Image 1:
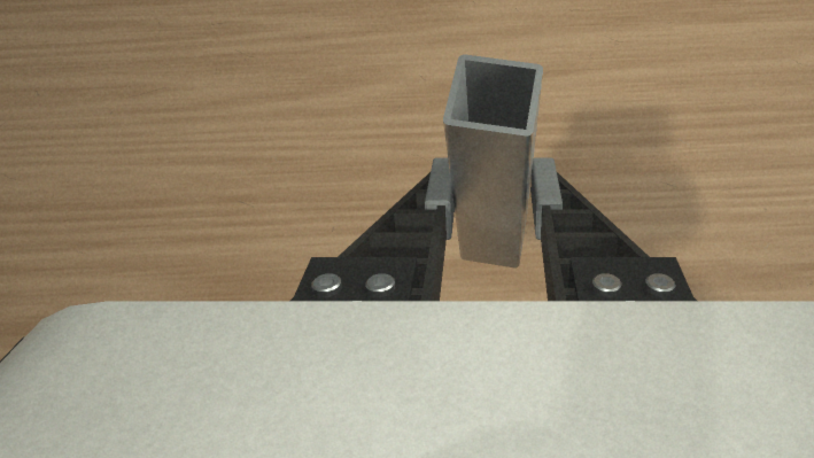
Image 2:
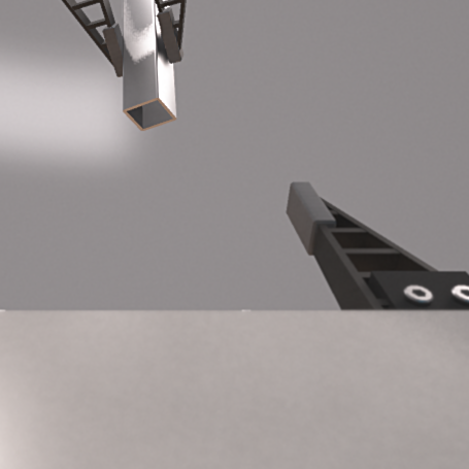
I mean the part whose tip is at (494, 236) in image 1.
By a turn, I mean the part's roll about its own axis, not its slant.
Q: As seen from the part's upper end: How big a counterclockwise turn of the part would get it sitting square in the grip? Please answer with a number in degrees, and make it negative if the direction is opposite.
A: 9.6

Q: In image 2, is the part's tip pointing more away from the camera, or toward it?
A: toward
